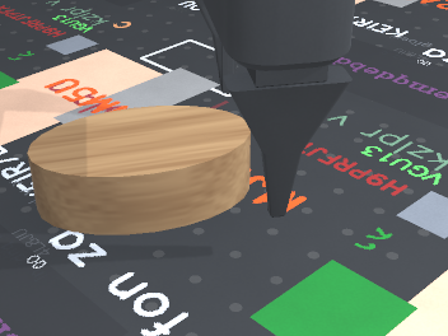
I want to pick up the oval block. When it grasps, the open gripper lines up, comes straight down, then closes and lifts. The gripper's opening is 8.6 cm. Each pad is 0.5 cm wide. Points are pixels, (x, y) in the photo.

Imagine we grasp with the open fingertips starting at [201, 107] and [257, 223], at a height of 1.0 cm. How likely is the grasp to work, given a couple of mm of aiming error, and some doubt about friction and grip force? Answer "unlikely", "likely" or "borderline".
borderline
